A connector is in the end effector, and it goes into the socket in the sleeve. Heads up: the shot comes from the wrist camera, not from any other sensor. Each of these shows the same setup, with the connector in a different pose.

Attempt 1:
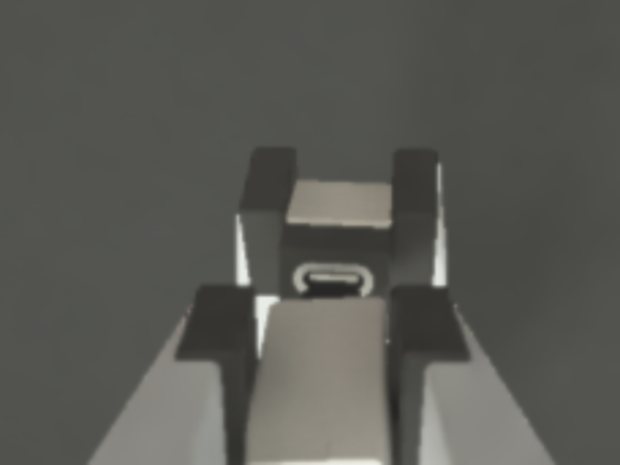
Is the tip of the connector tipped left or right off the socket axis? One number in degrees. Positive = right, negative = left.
-2

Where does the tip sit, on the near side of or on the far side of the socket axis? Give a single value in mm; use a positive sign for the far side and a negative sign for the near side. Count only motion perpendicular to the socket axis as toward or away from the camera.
-0.1

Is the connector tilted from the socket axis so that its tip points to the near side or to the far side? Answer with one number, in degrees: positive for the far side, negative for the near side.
-3

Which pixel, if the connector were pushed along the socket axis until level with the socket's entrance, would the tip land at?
(333, 279)

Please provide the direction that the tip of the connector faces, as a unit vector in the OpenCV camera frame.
[0.04, -0.59, 0.81]

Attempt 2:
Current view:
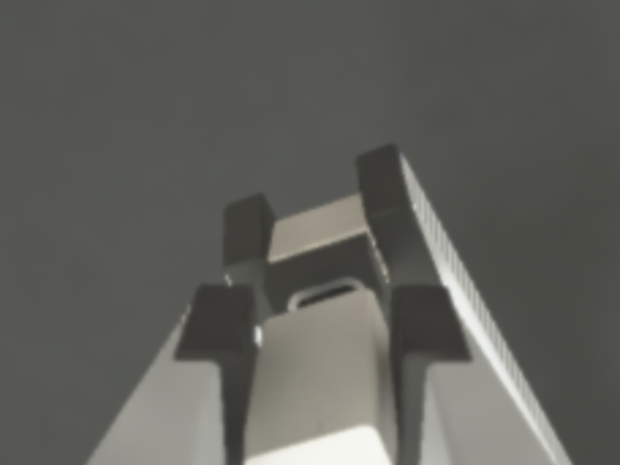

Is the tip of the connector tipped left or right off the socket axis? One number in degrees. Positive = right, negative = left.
0

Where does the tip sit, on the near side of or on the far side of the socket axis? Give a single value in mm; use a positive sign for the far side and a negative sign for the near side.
0.0

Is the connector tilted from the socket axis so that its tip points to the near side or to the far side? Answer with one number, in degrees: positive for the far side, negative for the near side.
0

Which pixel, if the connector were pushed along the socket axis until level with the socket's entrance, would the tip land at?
(327, 301)

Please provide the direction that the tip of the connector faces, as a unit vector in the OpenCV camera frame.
[0.01, -0.50, 0.87]

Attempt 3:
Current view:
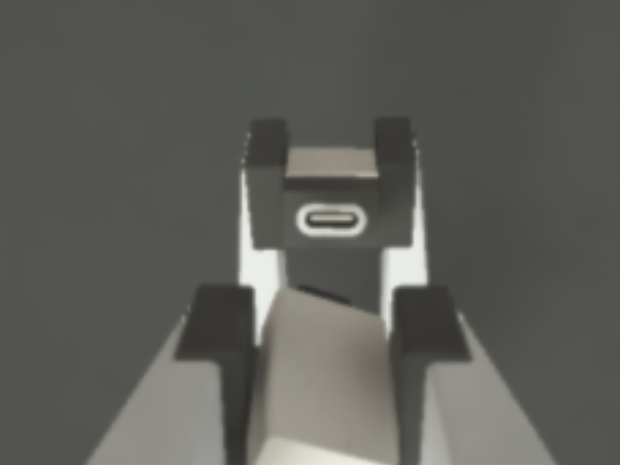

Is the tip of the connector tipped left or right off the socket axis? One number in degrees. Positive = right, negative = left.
0

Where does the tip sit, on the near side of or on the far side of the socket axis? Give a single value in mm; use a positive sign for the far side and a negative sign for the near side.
1.7

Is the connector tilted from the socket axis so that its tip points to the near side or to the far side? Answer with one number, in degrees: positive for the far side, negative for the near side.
-4

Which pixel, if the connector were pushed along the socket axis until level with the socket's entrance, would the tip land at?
(324, 229)

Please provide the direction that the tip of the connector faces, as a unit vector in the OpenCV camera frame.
[-0.01, -0.54, 0.84]

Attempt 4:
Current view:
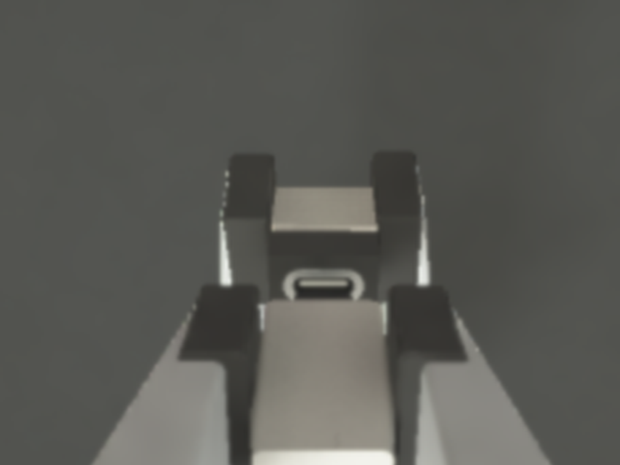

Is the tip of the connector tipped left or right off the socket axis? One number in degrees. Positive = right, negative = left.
0

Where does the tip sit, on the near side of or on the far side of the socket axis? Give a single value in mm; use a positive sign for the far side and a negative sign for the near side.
0.0

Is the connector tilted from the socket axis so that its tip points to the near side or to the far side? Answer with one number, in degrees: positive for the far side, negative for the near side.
0

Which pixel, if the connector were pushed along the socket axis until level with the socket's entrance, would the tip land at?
(323, 286)

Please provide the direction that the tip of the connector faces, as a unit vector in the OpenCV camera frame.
[-0.01, -0.54, 0.84]

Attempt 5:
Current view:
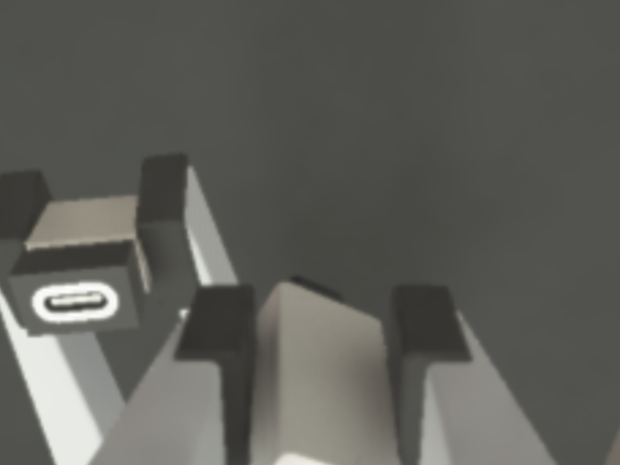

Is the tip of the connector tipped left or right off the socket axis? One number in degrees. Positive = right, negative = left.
-1

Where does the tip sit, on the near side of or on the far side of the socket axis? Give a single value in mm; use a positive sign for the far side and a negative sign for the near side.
-7.8

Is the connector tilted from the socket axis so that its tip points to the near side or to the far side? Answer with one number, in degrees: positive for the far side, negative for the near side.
-6

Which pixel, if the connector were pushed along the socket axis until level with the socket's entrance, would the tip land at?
(316, 288)

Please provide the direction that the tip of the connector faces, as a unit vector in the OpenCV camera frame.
[-0.06, -0.62, 0.78]
